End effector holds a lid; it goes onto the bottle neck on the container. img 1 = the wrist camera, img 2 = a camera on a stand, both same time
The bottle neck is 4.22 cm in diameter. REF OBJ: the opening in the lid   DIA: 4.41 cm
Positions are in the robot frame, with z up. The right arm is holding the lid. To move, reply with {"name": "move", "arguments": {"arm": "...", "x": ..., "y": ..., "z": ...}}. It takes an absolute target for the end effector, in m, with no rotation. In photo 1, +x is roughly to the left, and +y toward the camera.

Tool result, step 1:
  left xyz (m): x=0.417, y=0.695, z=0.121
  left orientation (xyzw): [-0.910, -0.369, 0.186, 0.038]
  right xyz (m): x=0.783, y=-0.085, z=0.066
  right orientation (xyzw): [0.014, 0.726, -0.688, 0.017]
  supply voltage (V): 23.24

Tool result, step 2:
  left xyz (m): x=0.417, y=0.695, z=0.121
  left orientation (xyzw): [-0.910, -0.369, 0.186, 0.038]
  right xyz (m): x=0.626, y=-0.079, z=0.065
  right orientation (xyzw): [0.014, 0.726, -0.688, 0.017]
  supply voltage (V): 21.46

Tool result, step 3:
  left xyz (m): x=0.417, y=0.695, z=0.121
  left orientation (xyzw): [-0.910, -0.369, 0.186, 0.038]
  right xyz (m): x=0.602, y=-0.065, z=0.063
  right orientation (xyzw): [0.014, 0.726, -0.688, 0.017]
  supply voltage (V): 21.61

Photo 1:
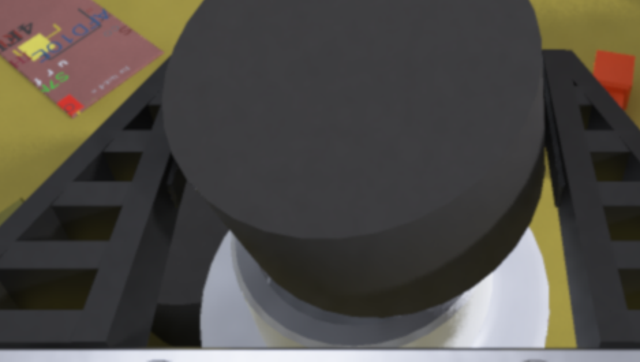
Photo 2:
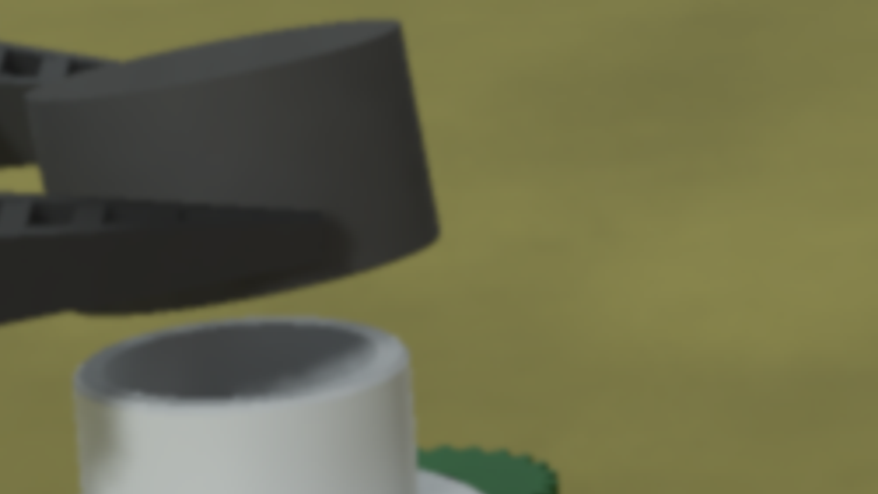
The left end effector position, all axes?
x=0.417, y=0.695, z=0.121

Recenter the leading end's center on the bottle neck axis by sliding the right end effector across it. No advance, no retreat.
{"name": "move", "arguments": {"arm": "right", "x": 0.607, "y": -0.062, "z": 0.063}}

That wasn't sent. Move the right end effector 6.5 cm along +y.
{"name": "move", "arguments": {"arm": "right", "x": 0.602, "y": 0.000, "z": 0.063}}

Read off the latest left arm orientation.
[-0.910, -0.369, 0.186, 0.038]

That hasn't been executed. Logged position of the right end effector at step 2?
x=0.626, y=-0.079, z=0.065
